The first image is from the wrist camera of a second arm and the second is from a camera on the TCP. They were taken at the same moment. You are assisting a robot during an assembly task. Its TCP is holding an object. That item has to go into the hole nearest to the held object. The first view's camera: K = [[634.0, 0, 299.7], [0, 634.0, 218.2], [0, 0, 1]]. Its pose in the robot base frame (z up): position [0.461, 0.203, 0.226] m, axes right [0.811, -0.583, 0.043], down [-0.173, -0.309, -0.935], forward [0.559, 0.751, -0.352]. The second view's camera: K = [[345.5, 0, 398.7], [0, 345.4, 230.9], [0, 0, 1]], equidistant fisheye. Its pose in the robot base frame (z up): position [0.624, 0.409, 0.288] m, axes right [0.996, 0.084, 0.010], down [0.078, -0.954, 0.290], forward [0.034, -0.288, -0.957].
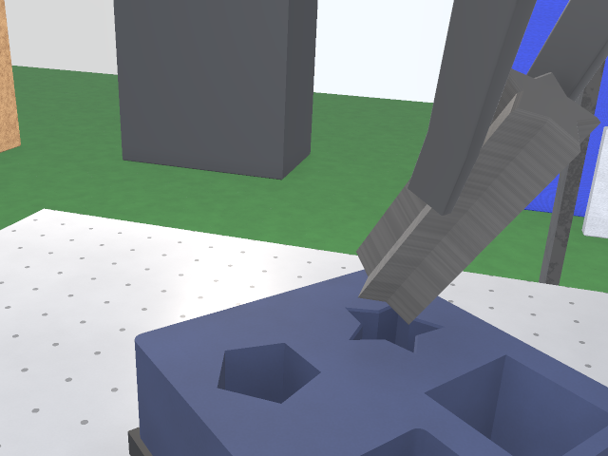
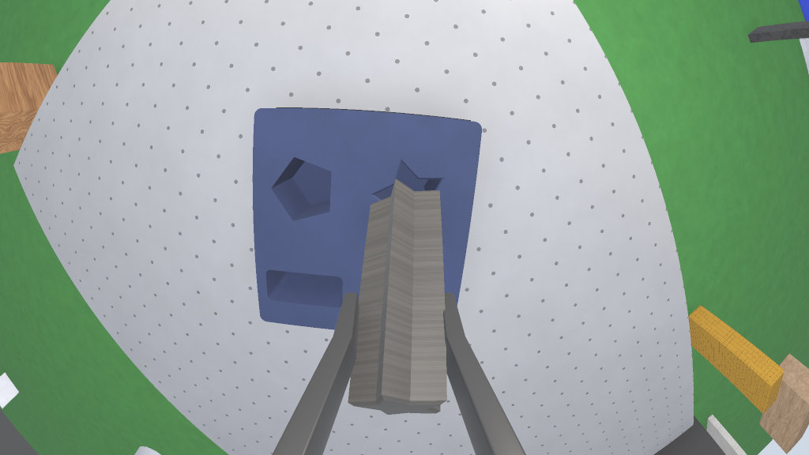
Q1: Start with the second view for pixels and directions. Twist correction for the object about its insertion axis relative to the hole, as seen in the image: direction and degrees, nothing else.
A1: clockwise 5°
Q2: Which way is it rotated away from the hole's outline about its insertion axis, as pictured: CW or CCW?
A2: CCW
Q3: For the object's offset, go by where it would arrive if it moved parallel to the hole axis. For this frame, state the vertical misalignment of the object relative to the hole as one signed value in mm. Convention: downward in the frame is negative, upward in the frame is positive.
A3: +1 mm
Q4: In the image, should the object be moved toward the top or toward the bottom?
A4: Bottom
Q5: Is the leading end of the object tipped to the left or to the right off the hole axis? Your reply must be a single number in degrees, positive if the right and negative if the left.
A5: +3
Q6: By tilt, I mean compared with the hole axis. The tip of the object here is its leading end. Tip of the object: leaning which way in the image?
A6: Right
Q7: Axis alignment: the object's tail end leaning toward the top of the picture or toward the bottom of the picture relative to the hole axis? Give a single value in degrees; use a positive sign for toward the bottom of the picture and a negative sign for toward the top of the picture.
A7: +34
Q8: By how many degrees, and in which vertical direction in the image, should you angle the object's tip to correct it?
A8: 34° down
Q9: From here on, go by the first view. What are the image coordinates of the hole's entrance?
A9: (390, 324)
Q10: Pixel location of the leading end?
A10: (390, 284)
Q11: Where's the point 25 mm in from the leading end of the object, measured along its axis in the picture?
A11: (420, 250)
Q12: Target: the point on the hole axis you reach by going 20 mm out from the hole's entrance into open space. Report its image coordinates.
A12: (395, 282)
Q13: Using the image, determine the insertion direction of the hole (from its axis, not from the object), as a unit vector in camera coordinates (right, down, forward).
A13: [-0.04, 0.94, 0.35]
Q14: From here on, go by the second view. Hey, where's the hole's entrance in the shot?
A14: (410, 197)
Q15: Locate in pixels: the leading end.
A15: (407, 203)
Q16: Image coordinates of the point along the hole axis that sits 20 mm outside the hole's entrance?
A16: (411, 205)
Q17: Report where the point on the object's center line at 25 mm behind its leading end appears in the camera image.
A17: (406, 241)
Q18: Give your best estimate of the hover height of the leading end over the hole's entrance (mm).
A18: 19 mm
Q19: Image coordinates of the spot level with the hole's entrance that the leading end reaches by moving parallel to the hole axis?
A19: (406, 196)
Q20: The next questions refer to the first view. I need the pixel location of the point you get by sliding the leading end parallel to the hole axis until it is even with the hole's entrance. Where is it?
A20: (386, 325)
